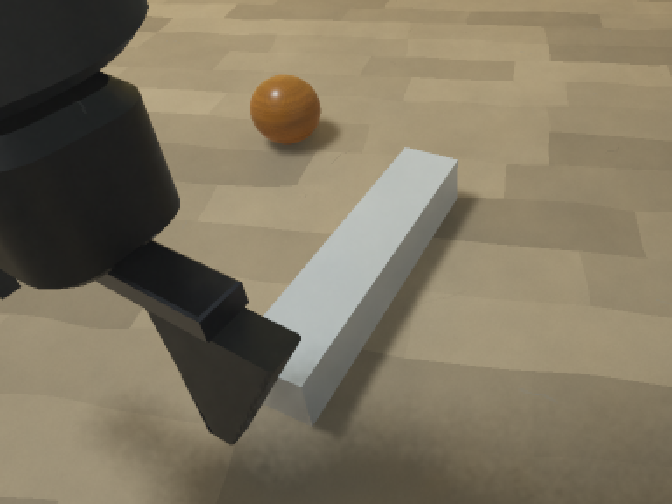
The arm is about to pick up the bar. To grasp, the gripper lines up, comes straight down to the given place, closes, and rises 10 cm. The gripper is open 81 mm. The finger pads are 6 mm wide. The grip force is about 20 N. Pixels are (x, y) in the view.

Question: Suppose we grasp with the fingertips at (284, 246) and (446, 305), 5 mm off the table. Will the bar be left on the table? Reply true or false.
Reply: false
